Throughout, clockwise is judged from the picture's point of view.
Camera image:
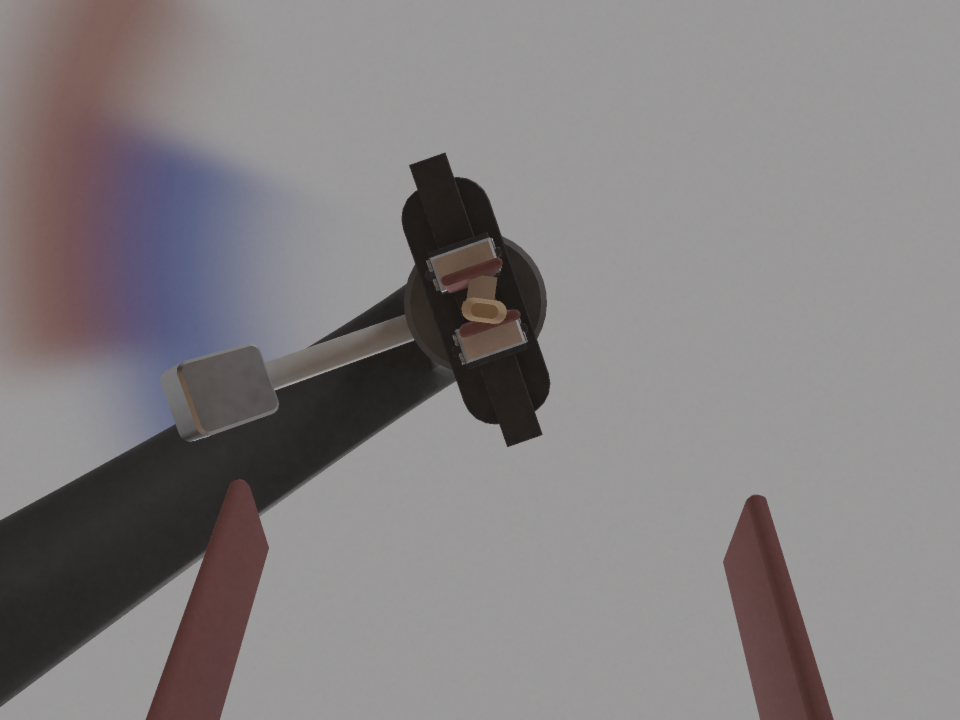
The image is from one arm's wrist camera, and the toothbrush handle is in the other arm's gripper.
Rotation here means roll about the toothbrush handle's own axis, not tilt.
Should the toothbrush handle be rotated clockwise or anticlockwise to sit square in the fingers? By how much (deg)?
anticlockwise, 27°
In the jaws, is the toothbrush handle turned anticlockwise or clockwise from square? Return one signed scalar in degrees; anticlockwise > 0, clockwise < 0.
-27
